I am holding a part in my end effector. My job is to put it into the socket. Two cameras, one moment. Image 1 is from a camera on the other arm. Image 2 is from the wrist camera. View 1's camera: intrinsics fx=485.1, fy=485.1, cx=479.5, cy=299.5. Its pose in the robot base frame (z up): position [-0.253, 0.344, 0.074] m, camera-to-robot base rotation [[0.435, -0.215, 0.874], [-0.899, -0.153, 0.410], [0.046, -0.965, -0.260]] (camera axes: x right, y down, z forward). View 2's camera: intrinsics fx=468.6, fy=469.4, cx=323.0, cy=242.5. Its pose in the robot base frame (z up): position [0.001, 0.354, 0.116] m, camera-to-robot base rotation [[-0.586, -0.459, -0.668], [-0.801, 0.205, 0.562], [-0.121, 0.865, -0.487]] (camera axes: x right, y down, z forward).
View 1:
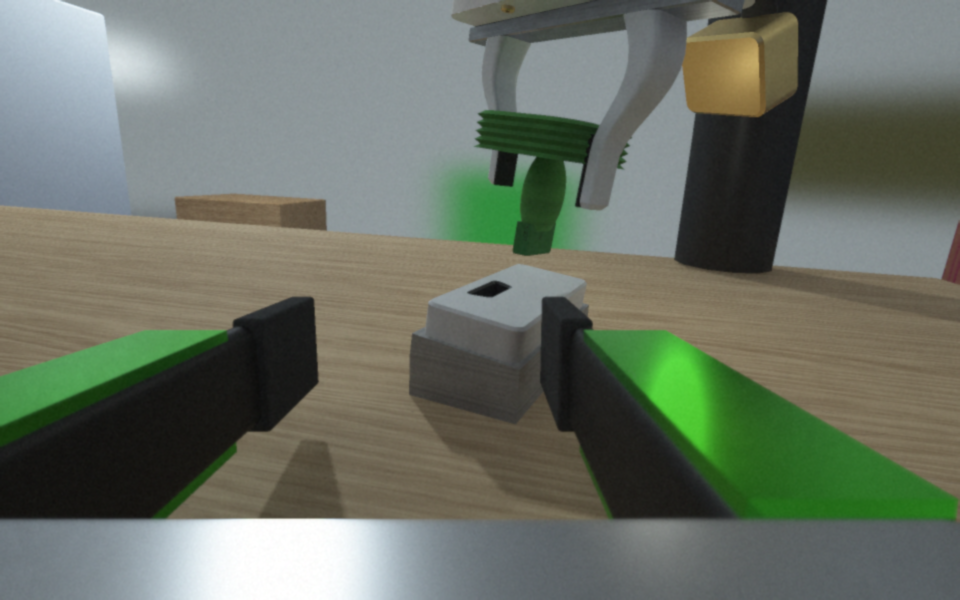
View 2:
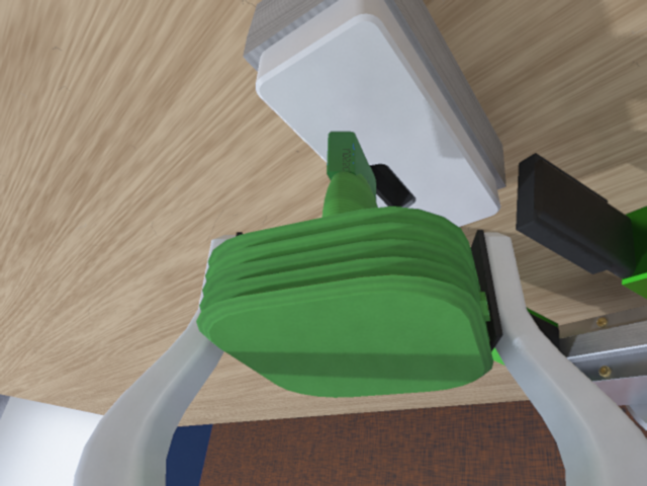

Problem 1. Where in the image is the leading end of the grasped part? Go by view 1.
(533, 252)

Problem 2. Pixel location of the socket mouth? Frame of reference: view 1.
(491, 289)

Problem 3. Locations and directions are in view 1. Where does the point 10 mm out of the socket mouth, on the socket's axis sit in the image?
(495, 262)

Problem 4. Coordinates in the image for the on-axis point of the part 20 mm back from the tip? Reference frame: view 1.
(542, 202)

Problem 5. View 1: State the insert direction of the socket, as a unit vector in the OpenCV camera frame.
[-0.14, 0.94, 0.30]

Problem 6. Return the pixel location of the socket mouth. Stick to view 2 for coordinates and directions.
(388, 188)

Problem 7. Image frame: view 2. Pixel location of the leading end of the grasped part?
(354, 158)

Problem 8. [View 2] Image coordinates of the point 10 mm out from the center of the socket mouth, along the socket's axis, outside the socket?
(390, 215)

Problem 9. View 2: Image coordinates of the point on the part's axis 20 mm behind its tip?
(354, 226)

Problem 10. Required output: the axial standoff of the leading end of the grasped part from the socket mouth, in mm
11

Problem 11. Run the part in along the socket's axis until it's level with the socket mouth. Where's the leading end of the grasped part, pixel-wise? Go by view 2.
(354, 126)

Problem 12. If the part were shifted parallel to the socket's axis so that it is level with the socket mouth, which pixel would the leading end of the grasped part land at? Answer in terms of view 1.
(528, 279)

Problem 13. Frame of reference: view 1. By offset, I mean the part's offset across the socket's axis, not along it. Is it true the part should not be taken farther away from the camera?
Yes

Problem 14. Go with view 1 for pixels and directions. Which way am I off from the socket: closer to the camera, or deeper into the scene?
Deeper into the scene.

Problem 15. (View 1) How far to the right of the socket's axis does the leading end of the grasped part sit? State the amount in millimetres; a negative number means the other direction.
13

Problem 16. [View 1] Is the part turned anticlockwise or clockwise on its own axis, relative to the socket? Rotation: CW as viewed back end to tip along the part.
clockwise
